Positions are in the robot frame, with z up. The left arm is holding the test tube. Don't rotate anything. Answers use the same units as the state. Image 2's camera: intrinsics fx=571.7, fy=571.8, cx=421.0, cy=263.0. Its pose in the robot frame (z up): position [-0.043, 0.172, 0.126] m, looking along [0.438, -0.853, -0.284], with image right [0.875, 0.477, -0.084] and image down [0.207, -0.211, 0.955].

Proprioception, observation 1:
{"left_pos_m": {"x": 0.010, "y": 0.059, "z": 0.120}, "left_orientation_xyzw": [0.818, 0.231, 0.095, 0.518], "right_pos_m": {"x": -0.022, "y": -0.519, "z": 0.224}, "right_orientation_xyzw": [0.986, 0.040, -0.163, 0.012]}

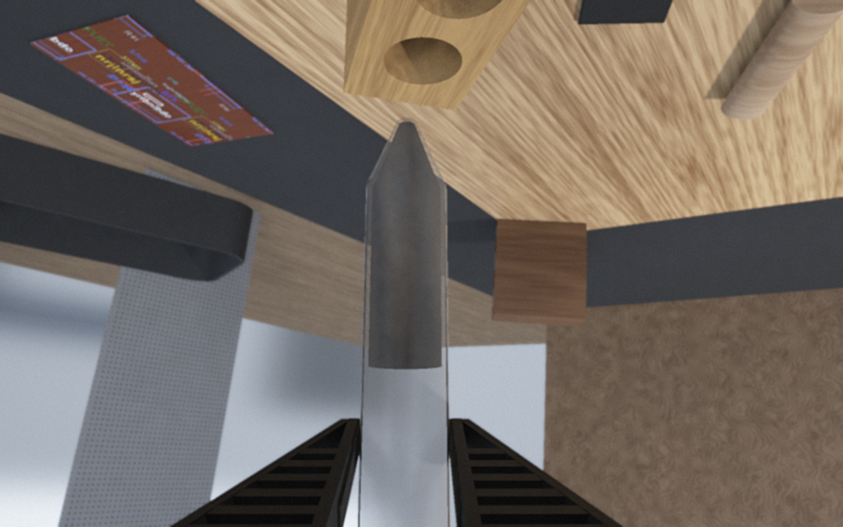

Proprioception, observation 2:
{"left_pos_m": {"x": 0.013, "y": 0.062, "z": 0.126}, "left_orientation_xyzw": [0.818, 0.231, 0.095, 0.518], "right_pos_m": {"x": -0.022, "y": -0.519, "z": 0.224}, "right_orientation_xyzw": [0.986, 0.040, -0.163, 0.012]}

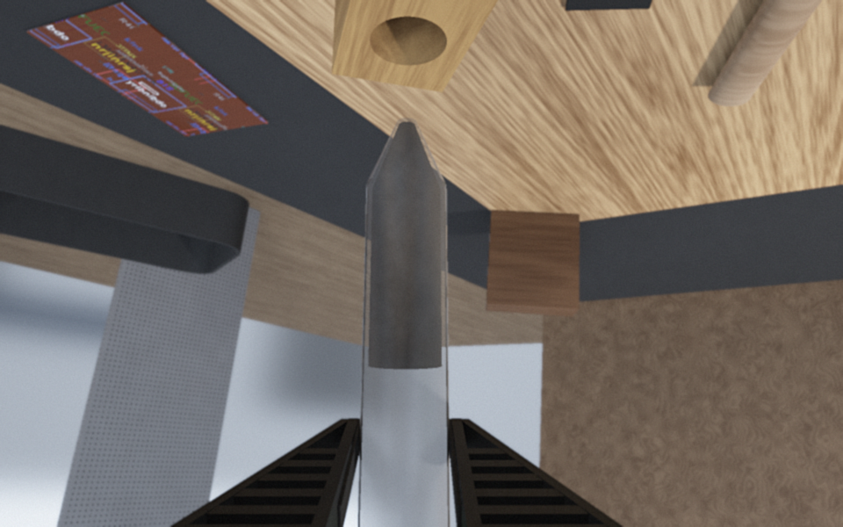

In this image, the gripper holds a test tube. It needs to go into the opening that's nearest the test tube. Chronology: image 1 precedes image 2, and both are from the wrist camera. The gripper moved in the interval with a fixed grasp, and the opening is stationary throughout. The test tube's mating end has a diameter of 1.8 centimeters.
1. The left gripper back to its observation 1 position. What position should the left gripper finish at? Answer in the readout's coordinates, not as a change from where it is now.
{"x": 0.010, "y": 0.059, "z": 0.120}
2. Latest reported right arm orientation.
[0.986, 0.040, -0.163, 0.012]
